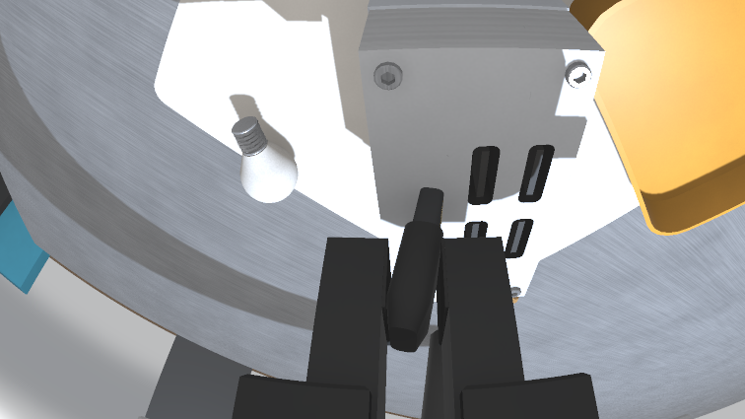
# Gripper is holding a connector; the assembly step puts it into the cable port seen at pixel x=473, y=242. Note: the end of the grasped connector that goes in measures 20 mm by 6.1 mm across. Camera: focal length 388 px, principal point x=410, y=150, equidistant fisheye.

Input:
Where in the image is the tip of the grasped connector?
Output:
x=430, y=212
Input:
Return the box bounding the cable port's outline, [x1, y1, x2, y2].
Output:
[460, 220, 488, 261]
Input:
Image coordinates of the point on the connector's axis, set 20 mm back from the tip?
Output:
x=417, y=276
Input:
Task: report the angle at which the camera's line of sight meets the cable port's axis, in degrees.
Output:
55
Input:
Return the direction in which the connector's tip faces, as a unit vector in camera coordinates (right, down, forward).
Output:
[0.19, -0.65, 0.74]
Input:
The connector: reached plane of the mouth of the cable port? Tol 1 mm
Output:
yes
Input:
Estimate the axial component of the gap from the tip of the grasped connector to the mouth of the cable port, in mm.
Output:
1
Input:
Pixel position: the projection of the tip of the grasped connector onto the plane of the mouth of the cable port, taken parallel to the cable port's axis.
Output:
x=430, y=210
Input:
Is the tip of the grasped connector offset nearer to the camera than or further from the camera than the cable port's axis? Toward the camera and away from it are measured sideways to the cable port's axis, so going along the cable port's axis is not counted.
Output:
nearer
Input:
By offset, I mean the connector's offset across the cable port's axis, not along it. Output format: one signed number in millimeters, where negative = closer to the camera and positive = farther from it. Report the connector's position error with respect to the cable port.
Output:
-17
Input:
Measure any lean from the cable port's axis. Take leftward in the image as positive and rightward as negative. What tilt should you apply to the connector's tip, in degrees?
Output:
11°
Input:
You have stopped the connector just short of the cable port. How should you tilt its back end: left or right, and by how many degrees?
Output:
Right, 11°
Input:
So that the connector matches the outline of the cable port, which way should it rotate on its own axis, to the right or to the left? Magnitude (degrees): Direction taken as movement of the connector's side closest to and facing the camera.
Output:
2° left
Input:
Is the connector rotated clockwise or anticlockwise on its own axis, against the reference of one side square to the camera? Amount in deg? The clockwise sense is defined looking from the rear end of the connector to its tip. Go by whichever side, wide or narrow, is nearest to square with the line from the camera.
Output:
5° anticlockwise
